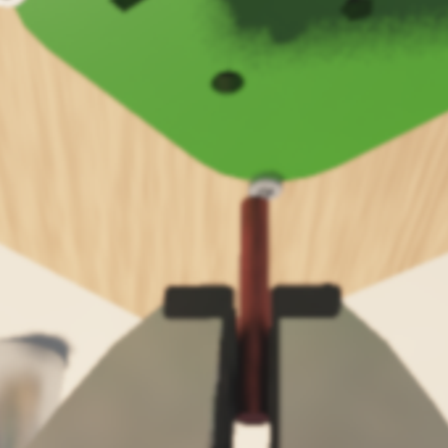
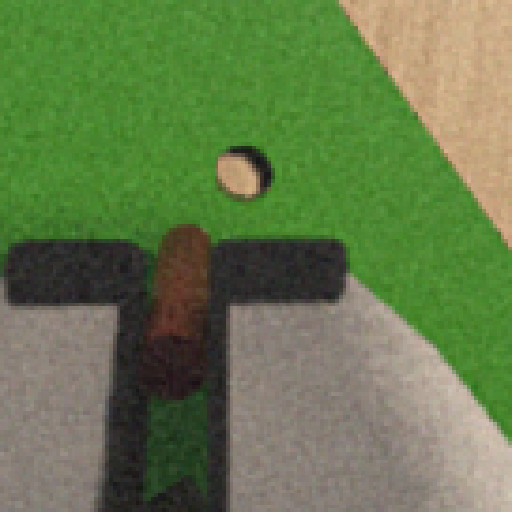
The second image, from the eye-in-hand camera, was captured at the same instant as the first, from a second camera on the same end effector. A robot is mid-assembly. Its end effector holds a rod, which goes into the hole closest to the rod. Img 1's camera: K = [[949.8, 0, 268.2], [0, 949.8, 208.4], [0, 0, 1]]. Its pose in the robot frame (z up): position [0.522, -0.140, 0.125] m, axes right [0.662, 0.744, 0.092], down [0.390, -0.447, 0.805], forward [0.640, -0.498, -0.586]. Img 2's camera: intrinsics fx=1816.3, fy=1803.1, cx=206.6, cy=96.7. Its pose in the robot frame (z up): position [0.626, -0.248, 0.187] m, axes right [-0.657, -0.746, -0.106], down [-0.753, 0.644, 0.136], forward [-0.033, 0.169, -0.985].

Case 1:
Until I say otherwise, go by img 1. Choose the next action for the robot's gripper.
Swing the rod's back end 5° to the right, pivoting on its tip. Shift the rod 2.4 mm to the left and 1.6 mm further from the camera. Then push it straight in.
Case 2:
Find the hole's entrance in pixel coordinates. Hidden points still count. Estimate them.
(228, 83)
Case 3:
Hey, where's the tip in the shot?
(255, 203)
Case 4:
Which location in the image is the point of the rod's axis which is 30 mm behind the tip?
(253, 387)
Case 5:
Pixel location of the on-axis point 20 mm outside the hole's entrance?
(236, 176)
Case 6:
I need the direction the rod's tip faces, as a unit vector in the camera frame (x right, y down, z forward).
[0.00, -0.81, 0.59]
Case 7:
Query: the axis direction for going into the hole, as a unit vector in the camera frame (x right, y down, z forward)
[-0.09, -0.81, 0.59]
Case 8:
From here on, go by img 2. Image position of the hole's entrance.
(243, 174)
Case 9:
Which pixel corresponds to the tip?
(186, 250)
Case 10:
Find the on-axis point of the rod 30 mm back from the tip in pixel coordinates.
(175, 348)
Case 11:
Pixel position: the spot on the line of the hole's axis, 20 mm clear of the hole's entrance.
(223, 215)
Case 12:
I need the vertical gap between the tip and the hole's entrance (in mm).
26.8 mm
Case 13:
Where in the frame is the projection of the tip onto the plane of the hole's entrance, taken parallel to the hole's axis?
(218, 191)
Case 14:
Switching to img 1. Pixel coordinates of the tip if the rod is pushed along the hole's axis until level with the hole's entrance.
(241, 75)
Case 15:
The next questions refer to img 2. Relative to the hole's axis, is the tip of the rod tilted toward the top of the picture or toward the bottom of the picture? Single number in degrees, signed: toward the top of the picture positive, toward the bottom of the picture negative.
0
